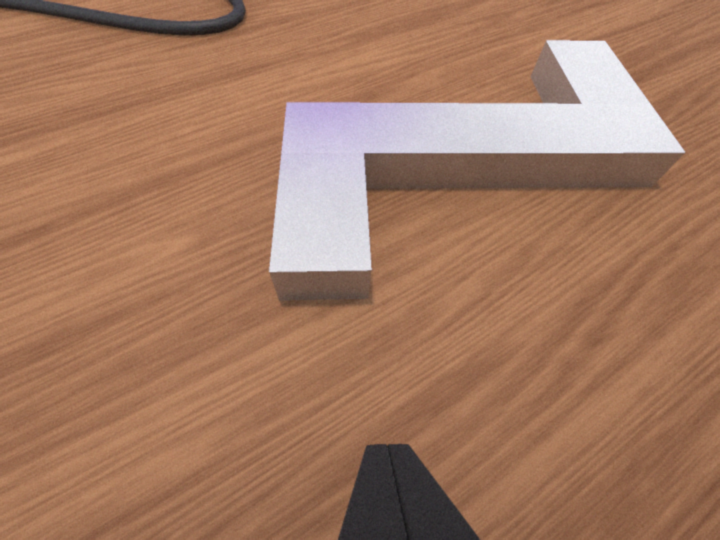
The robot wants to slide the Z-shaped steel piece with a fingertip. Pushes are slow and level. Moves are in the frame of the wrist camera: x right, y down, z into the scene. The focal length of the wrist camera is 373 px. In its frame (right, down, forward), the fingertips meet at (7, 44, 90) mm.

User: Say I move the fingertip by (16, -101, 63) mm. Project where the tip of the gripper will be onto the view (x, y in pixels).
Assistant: (414, 130)

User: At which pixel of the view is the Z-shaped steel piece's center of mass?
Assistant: (473, 145)

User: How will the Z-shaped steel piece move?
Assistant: It slides, and turns clockwise by about 10° (seen from above).
